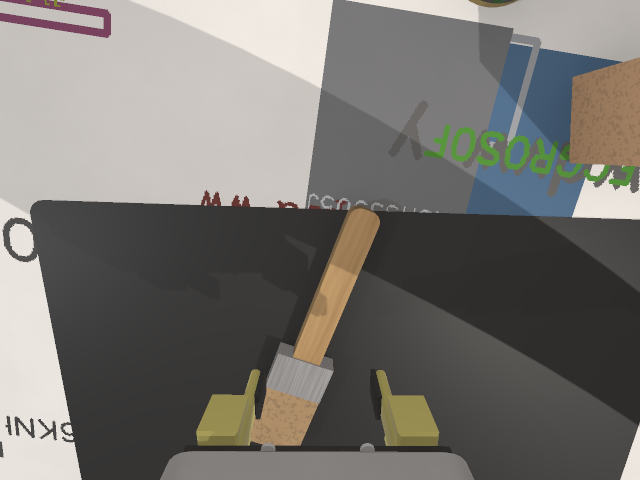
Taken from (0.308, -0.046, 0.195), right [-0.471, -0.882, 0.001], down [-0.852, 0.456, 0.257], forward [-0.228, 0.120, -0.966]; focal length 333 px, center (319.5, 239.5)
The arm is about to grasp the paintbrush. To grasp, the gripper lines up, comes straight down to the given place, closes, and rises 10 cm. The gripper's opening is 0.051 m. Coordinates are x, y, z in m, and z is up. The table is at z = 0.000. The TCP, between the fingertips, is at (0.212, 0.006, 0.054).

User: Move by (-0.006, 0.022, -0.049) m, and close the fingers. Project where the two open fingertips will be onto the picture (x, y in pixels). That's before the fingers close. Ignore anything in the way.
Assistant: (253, 349) and (332, 350)

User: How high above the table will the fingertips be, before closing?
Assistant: 0.005 m

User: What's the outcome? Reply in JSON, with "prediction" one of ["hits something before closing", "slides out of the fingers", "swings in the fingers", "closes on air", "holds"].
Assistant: {"prediction": "holds"}
